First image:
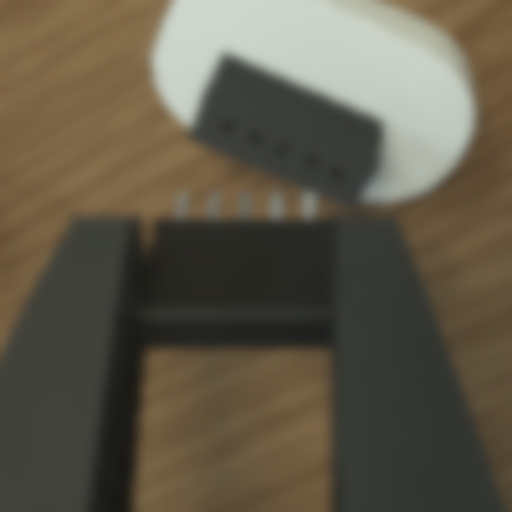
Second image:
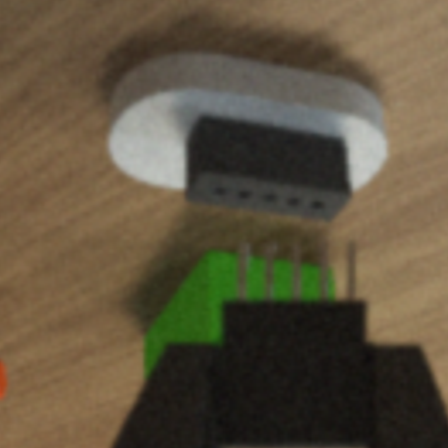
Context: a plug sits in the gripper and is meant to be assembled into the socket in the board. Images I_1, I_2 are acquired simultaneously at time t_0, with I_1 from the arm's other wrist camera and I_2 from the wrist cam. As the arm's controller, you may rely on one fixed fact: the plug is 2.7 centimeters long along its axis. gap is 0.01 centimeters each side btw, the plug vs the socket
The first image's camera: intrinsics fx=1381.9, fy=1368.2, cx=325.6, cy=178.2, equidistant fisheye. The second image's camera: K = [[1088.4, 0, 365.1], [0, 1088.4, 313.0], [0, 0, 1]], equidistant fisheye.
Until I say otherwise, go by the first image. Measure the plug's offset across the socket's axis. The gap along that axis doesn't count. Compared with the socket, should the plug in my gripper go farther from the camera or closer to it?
It should go closer to the camera.
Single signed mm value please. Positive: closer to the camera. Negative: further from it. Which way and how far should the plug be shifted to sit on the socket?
1.6
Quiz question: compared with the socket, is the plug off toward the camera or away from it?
Away from it
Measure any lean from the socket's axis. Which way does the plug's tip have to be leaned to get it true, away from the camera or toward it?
Toward
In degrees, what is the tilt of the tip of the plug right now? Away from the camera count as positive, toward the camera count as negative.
+8.1°
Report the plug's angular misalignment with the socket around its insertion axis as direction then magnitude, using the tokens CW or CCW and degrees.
CCW 25.1
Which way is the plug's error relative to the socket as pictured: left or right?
Left
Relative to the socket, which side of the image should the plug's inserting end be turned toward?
Right
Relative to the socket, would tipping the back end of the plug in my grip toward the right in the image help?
No
